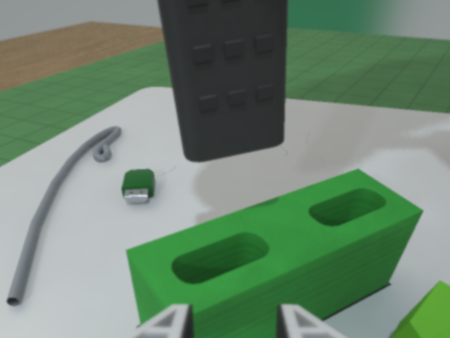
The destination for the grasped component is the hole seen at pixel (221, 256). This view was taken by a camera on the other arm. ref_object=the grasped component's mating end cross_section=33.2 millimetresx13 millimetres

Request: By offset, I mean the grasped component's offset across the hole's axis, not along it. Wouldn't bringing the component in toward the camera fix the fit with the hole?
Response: Yes

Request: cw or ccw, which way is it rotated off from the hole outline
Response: cw

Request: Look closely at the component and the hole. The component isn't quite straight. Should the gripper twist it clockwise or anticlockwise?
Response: anticlockwise

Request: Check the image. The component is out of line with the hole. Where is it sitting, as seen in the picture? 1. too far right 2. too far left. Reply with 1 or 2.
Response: 1

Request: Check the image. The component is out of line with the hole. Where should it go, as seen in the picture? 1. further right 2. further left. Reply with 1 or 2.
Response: 2

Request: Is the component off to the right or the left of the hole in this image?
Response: The right

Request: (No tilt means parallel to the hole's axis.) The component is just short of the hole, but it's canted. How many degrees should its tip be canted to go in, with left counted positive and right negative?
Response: +7°

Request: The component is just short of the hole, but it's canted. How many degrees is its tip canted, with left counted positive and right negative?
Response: -7°

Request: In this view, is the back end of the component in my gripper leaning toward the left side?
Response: Yes
